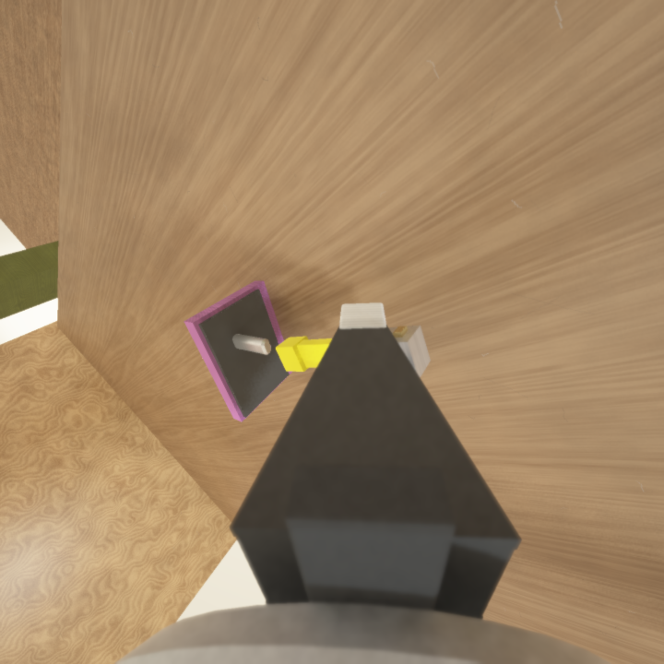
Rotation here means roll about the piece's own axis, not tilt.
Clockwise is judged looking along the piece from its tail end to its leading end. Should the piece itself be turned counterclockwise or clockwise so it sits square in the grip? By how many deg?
clockwise, 1 degree
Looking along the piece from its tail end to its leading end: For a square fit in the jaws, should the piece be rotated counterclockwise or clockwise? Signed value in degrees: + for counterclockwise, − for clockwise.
-1
